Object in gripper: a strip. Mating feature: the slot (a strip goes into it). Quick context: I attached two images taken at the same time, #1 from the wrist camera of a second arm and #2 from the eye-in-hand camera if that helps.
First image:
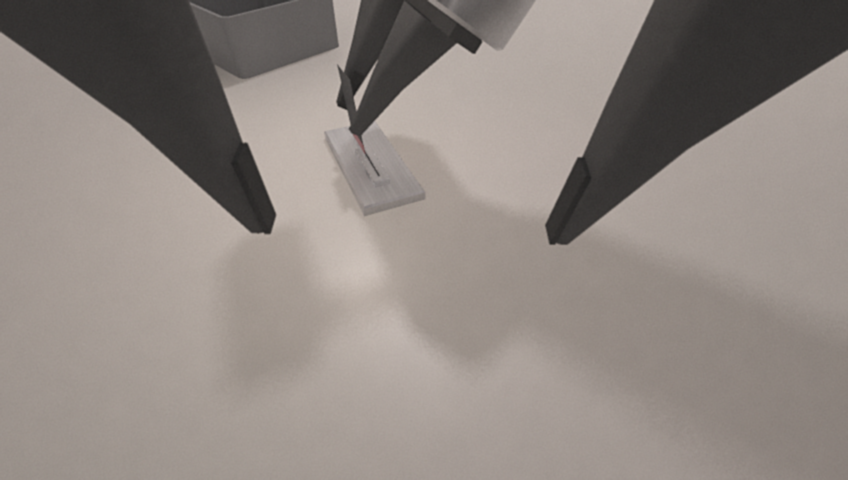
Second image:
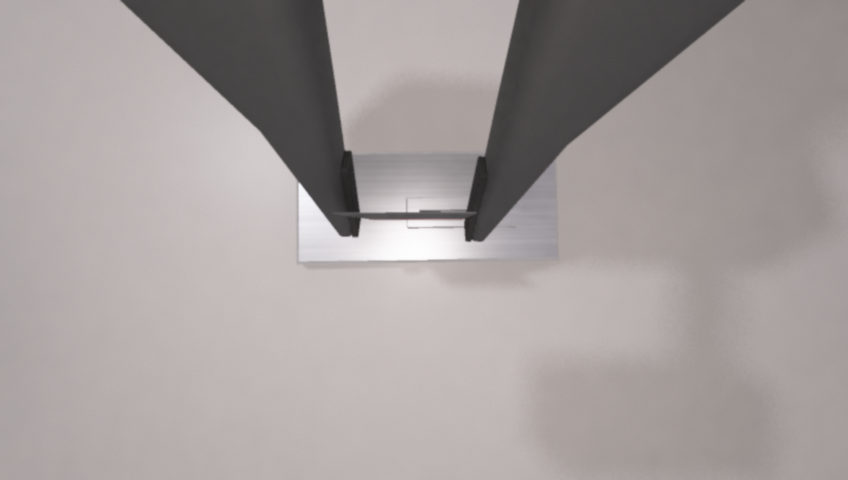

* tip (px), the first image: [359, 149]
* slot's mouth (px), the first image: [371, 162]
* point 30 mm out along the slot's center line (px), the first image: [366, 116]
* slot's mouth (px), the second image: [463, 211]
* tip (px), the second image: [418, 219]
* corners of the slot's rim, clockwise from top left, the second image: [420, 210], [507, 209], [507, 212], [420, 214]
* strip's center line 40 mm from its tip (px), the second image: [407, 214]
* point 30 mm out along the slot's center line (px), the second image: [480, 197]
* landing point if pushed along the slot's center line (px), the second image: [418, 220]
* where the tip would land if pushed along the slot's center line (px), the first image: [360, 151]

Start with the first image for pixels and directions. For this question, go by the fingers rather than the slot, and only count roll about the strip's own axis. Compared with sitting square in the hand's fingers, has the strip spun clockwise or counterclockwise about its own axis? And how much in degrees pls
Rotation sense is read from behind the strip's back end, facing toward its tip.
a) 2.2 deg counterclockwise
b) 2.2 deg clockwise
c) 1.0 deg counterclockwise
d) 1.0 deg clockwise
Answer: a

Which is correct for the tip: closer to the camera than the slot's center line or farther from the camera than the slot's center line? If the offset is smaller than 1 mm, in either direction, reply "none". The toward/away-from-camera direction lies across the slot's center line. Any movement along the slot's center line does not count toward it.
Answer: farther

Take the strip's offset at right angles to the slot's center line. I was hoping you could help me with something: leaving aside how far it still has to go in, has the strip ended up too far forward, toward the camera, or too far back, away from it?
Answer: back

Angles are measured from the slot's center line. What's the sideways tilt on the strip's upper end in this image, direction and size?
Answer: Left, 4.6°

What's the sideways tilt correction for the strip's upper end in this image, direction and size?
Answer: Right, 4.6°

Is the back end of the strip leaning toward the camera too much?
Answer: No

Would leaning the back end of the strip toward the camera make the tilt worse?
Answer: No

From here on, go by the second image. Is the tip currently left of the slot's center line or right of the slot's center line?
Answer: left

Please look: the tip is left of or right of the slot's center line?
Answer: left
